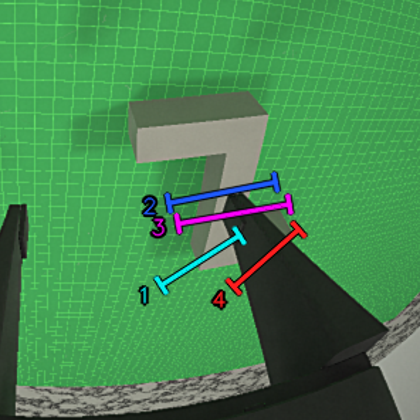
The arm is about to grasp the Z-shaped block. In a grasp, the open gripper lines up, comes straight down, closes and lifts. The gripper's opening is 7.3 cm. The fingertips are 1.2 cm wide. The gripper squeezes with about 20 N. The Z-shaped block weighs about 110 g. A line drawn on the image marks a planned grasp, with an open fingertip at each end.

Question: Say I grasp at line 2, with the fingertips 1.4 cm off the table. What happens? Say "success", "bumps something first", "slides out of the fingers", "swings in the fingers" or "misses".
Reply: success
